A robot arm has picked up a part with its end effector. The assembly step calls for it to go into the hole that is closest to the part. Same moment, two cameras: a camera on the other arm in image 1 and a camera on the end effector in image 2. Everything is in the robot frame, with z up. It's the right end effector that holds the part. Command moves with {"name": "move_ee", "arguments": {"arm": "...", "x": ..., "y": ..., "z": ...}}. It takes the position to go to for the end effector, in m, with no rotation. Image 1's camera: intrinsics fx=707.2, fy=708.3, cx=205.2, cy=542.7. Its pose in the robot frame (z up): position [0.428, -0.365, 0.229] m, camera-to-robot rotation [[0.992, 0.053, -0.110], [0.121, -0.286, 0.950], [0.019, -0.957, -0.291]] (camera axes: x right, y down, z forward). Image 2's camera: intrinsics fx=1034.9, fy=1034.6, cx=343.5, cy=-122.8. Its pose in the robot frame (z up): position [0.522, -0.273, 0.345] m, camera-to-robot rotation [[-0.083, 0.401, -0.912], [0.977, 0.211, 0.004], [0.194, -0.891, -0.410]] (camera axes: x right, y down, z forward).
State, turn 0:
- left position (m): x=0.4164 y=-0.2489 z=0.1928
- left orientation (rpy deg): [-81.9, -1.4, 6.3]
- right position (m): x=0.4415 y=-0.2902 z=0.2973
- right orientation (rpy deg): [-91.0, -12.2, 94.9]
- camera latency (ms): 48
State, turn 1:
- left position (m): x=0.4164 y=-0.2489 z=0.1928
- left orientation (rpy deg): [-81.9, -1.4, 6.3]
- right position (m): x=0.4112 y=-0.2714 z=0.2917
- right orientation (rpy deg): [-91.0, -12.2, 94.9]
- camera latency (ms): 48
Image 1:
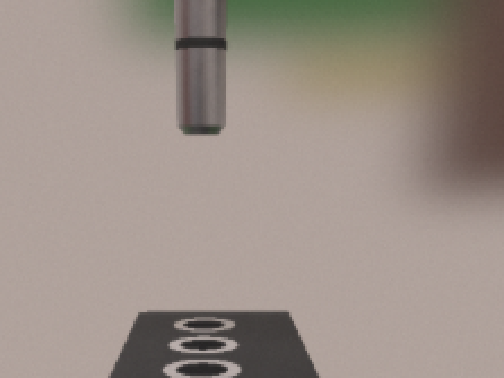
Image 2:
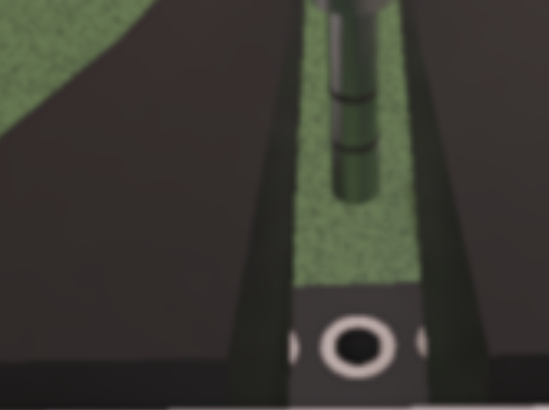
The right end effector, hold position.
{"name": "move_ee", "arguments": {"arm": "right", "x": 0.4112, "y": -0.2714, "z": 0.2917}}
